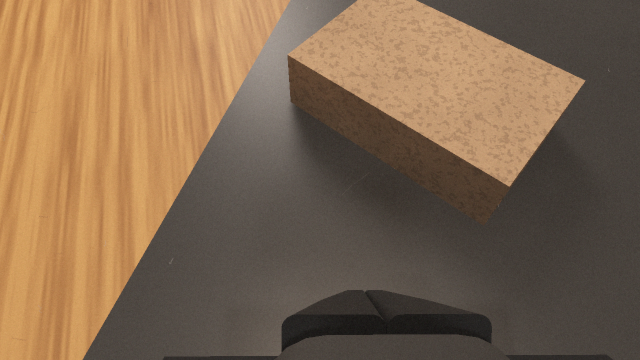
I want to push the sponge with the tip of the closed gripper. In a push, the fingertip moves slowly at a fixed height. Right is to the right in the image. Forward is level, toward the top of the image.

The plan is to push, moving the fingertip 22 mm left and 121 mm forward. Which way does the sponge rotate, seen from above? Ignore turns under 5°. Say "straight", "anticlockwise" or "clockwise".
clockwise

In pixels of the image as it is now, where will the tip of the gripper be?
(305, 64)

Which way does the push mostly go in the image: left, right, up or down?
up
